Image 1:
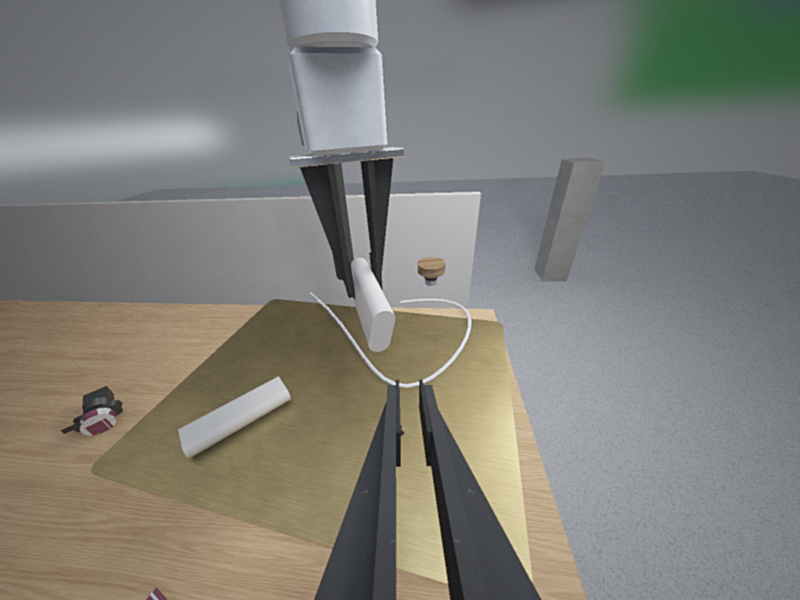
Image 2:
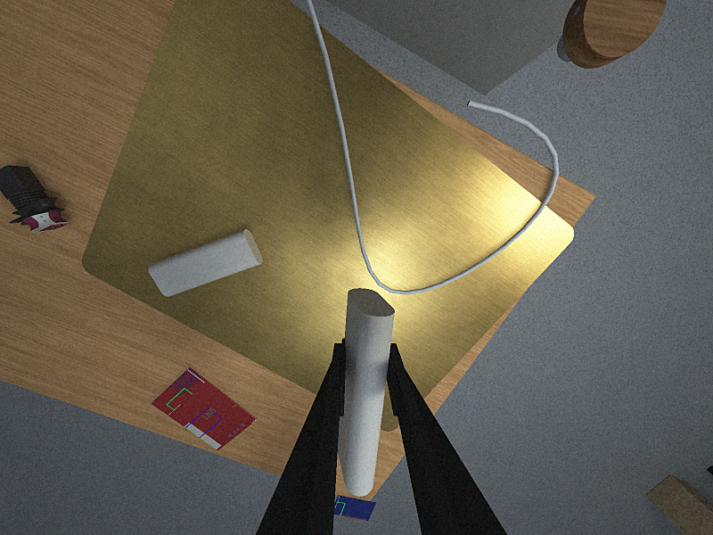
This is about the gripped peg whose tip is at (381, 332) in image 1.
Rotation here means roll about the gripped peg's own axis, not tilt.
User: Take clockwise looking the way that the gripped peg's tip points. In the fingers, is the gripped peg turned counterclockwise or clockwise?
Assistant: counterclockwise
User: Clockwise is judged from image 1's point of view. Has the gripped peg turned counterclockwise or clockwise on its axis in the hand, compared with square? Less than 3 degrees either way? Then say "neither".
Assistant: clockwise
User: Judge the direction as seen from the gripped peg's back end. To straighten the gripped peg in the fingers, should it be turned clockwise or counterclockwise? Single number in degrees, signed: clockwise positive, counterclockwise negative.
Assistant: 15
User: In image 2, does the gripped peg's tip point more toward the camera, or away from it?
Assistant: away
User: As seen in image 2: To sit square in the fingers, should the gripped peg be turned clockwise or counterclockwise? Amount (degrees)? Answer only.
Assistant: clockwise, 15 degrees
